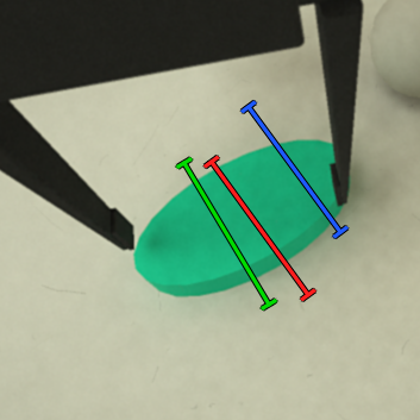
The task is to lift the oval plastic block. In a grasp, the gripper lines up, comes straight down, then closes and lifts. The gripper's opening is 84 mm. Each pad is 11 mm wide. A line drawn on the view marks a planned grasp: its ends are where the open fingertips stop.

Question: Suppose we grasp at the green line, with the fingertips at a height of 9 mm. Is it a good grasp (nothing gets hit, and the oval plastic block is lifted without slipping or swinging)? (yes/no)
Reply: yes
